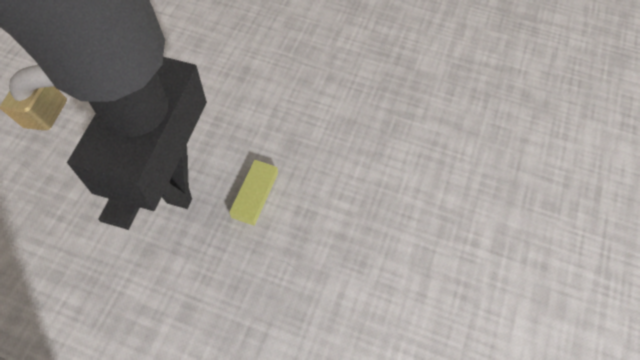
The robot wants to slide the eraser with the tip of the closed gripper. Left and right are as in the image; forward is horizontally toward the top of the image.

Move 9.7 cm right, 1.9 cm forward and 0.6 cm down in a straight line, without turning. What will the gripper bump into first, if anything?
The eraser
